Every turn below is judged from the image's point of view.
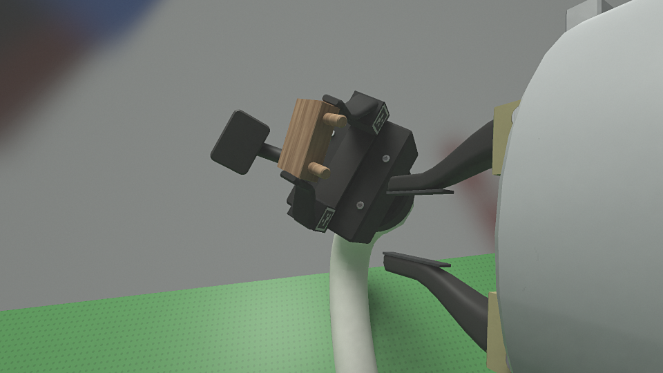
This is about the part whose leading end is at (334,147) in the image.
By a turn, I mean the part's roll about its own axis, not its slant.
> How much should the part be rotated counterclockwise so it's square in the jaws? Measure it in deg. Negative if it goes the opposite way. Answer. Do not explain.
-13
